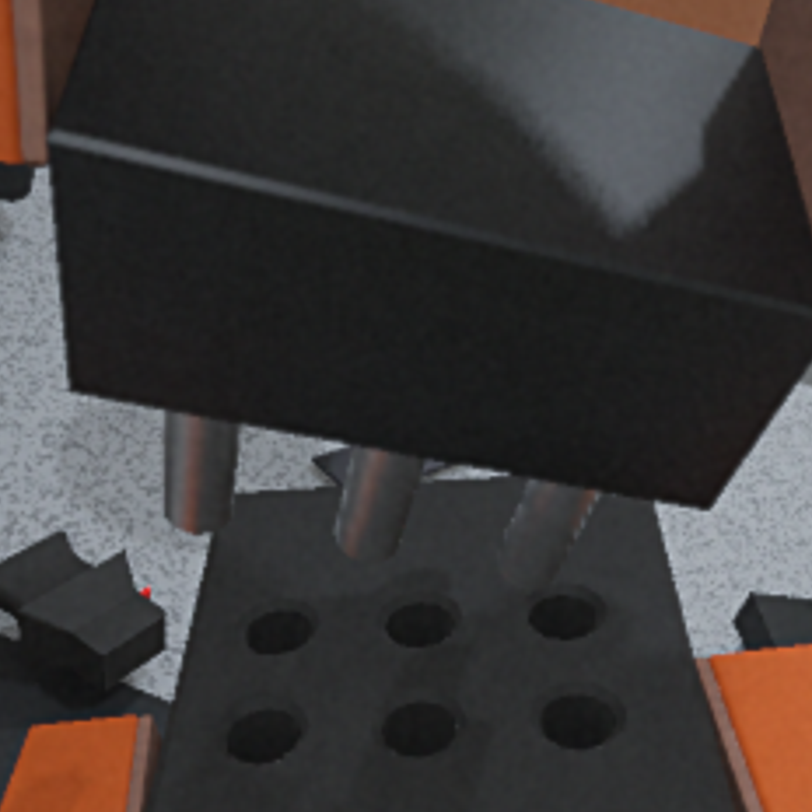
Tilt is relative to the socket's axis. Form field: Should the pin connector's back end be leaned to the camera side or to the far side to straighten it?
The back end should be leaned 14° to the far side.

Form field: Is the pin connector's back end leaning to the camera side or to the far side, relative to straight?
The back end leans 14° to the camera side.

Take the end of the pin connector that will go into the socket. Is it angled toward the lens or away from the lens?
Away from the lens

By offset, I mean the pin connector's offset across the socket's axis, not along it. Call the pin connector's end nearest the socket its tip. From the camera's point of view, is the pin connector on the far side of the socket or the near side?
The far side

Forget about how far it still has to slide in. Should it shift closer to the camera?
Yes

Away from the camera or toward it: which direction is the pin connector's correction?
Toward the camera.

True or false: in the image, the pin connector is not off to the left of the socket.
False

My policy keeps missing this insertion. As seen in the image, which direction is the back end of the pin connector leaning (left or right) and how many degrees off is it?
Right, 16 degrees
